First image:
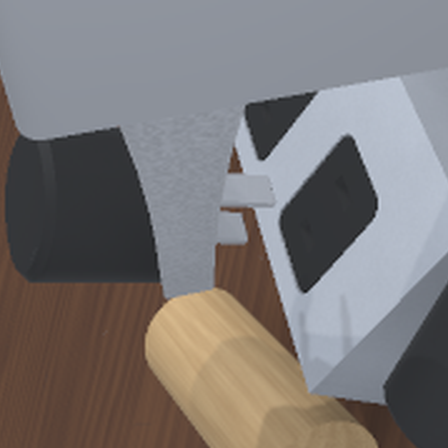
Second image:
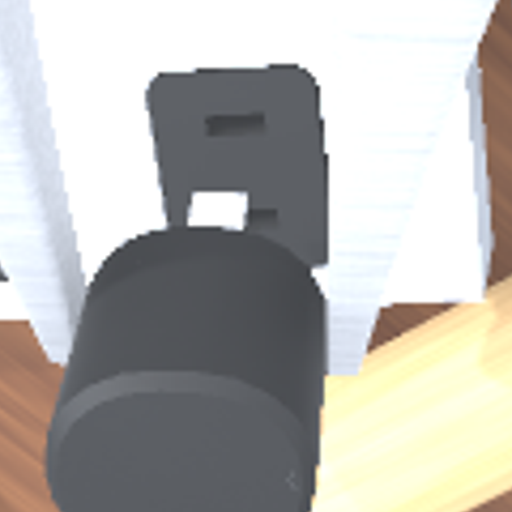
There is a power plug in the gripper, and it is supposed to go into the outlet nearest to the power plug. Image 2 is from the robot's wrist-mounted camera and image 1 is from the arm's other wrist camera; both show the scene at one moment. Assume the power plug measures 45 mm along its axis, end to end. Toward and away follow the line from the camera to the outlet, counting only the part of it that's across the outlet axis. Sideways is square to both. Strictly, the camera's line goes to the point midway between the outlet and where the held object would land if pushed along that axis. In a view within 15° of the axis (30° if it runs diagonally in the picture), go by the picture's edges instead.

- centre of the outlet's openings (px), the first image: (324, 213)
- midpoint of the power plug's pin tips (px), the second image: (221, 241)

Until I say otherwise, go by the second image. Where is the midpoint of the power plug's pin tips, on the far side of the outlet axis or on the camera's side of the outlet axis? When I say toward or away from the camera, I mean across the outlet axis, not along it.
far side

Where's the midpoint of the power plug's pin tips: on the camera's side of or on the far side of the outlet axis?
far side

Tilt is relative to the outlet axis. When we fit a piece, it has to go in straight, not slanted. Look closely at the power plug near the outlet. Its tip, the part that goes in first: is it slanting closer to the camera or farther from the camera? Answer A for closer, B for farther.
A

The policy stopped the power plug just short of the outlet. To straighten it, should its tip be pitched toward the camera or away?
Its tip should be pitched away from the camera.
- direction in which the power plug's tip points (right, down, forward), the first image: [0.86, 0.04, 0.51]

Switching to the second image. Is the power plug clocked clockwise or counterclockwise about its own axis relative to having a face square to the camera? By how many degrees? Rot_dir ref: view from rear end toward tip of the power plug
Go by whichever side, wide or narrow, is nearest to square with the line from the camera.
9 degrees counterclockwise
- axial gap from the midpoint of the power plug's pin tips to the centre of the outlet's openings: 13.3 mm
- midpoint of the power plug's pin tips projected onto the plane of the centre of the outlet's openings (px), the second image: (242, 201)
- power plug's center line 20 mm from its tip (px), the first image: (161, 206)
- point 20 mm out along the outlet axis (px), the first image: (239, 191)
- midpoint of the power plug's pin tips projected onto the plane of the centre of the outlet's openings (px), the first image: (313, 224)
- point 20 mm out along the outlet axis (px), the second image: (209, 232)

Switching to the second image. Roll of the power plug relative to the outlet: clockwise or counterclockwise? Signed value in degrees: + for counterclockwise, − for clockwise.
-9

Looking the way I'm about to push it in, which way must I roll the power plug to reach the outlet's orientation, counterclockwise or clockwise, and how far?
Counterclockwise, 9°.
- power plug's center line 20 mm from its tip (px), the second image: (205, 336)
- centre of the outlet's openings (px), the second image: (242, 173)
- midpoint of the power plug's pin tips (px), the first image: (258, 210)

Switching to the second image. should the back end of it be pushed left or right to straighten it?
left

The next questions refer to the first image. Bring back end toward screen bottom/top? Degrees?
Toward screen top, 11°
